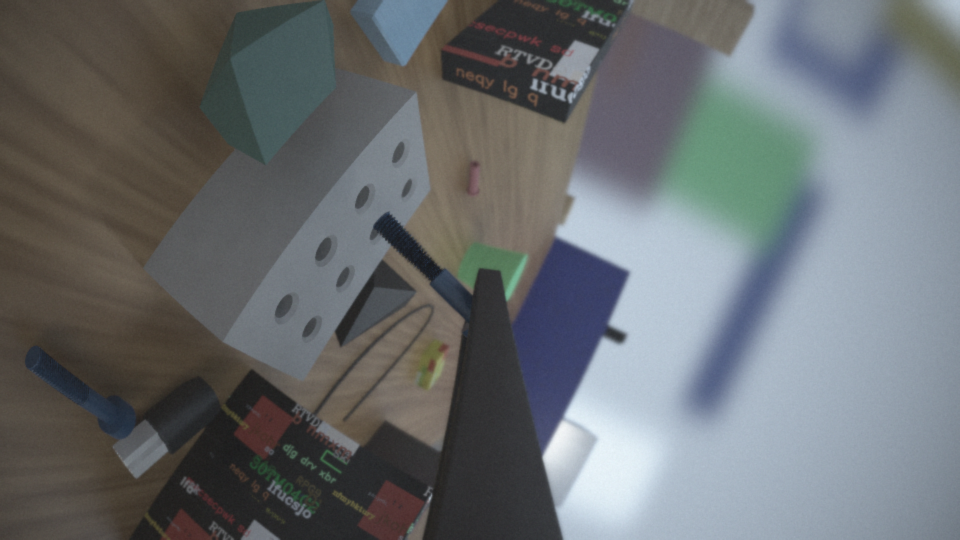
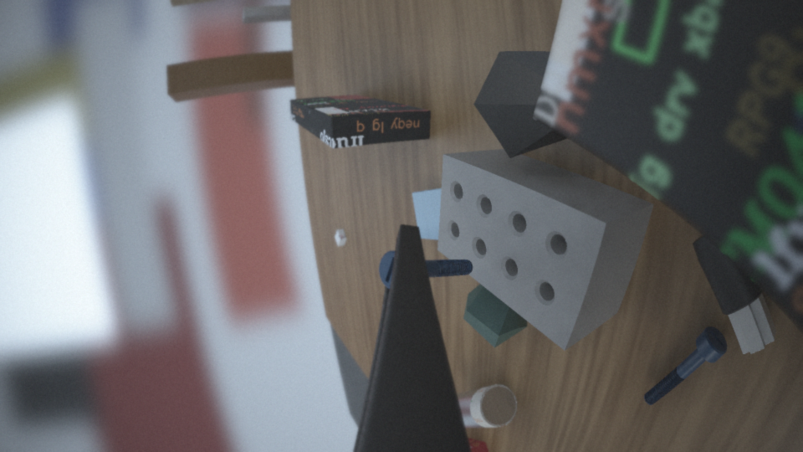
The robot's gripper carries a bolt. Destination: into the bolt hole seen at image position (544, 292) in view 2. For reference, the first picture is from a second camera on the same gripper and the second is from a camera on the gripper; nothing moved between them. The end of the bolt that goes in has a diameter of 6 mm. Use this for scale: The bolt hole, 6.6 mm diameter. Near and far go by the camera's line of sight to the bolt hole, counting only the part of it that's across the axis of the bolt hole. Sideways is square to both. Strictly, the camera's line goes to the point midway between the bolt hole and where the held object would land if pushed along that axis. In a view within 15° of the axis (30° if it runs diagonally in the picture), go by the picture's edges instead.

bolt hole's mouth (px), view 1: (287,308)
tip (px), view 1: (380,219)
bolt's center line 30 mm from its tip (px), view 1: (466,305)
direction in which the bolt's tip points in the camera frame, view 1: [-0.70, -0.71, -0.07]
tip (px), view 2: (466,267)
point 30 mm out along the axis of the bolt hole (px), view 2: (474,324)
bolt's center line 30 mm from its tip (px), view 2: (412,269)
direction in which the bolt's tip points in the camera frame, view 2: [0.70, 0.07, 0.71]
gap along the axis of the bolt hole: 9.4 mm
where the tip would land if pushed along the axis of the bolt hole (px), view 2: (485,261)
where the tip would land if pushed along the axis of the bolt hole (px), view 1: (351,205)
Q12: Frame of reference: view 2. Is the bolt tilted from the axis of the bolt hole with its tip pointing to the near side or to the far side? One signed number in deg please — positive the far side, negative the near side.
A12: 23
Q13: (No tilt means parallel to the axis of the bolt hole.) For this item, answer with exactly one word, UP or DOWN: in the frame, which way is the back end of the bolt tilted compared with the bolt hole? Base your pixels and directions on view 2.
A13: UP
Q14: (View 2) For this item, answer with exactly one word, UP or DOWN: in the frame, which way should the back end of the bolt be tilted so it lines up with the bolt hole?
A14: DOWN
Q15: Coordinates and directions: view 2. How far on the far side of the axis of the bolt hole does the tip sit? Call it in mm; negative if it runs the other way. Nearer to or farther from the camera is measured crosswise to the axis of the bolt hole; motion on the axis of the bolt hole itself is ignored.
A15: 24.5
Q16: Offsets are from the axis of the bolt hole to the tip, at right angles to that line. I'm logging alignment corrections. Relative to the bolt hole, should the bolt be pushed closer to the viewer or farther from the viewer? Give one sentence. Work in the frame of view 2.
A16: It should be pushed closer to the viewer.
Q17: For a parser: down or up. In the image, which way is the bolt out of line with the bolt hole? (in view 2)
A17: up
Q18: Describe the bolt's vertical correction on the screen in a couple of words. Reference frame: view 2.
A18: Move it down
